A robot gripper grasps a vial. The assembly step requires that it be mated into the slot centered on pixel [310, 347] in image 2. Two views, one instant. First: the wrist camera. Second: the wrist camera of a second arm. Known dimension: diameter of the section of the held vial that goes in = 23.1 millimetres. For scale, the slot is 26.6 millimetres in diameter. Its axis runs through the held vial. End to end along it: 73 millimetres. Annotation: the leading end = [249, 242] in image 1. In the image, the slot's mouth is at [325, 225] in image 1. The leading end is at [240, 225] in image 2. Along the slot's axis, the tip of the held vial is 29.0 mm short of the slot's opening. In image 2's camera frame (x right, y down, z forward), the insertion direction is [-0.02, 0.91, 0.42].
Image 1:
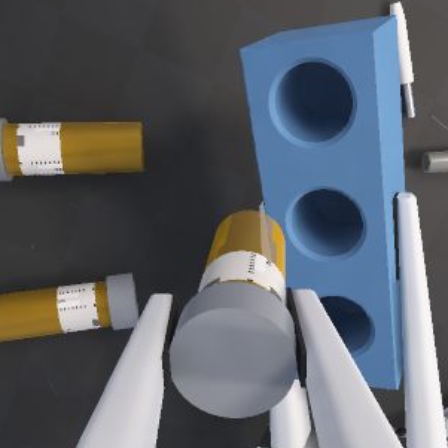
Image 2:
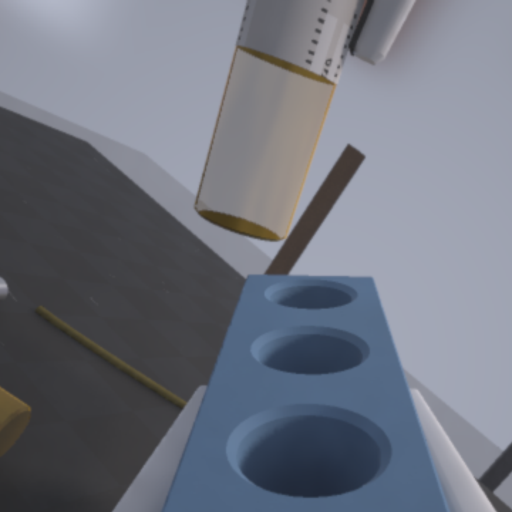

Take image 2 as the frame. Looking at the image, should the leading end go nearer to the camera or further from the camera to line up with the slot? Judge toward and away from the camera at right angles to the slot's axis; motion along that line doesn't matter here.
nearer
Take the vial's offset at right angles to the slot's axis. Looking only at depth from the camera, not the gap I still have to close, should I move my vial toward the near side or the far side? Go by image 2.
Toward the near side.
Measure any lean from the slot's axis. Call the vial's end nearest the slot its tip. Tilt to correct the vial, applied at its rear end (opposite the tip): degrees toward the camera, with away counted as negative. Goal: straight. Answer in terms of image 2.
2°
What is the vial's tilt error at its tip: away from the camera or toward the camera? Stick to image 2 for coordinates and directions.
The tip is off by 2° toward the camera.
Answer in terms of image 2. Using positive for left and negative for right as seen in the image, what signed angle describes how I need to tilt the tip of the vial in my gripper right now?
-18°
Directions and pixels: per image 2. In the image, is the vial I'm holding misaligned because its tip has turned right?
No
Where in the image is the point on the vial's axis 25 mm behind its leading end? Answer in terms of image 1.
[245, 273]
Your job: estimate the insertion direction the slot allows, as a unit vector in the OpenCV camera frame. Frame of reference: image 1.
[0.37, -0.45, 0.81]
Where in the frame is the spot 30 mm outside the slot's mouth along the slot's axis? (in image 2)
[312, 228]
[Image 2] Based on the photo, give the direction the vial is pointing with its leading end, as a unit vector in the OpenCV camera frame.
[-0.33, 0.87, 0.36]
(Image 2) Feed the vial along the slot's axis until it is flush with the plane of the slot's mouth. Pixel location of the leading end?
[244, 336]
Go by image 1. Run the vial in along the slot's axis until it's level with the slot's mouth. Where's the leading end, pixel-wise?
[277, 209]
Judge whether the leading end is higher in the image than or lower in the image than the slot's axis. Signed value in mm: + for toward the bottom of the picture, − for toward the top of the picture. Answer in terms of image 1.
-3.3
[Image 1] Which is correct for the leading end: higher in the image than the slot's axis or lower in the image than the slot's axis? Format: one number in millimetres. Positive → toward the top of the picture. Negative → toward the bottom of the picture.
3.3
